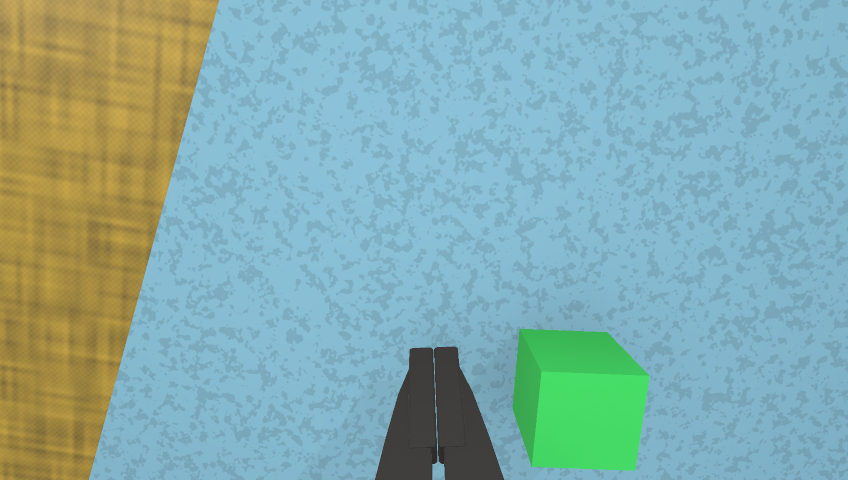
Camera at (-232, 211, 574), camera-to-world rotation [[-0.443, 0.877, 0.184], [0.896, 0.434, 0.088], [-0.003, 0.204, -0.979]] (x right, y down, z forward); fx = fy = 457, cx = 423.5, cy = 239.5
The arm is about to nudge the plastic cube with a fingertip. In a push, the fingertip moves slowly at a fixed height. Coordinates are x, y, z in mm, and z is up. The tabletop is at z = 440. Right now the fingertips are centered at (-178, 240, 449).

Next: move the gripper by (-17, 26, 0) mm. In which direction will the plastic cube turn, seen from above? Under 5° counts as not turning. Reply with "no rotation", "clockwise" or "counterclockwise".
clockwise

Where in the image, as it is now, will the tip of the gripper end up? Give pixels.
(538, 343)

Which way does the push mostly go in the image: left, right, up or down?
right
